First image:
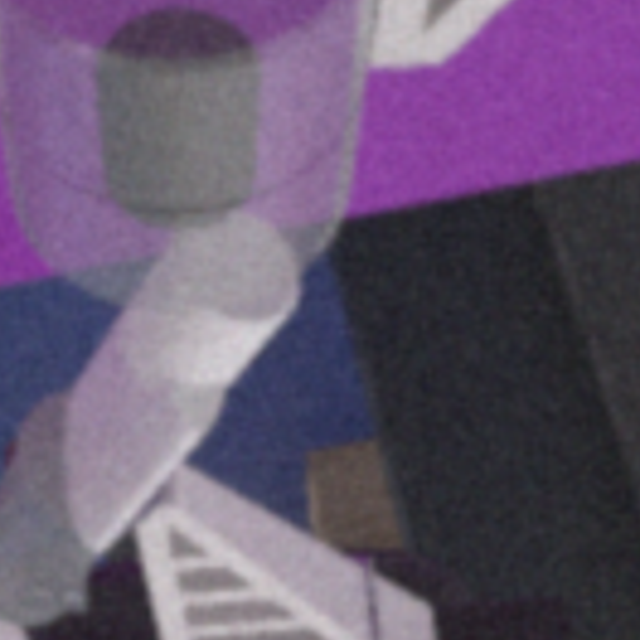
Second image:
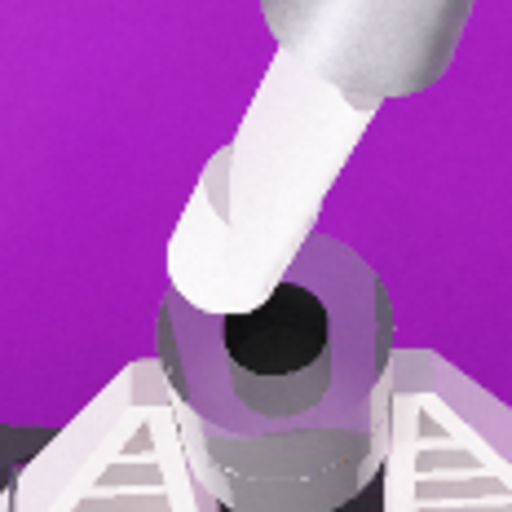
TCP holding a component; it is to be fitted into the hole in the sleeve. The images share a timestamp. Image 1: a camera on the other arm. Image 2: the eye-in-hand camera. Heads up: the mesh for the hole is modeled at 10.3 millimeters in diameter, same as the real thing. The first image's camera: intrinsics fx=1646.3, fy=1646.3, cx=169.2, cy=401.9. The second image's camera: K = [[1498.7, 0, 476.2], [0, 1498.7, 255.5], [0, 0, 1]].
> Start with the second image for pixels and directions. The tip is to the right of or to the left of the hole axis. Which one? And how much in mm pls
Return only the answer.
4 mm left

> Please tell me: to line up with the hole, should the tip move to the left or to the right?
right

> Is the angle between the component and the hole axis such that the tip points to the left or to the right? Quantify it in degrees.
20 degrees left

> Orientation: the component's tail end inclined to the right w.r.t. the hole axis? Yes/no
yes
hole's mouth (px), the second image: (276, 327)
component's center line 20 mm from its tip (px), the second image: (288, 143)
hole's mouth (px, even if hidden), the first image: (179, 167)
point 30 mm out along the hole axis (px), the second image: (255, 160)
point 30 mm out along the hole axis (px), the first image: (183, 384)
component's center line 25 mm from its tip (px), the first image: (133, 407)
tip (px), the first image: (239, 265)
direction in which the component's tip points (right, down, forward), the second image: [-0.40, 0.50, 0.77]
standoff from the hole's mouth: 12 mm
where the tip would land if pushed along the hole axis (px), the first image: (243, 165)
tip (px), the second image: (220, 267)
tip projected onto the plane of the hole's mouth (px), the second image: (231, 328)

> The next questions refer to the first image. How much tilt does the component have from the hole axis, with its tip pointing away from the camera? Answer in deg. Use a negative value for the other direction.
-1
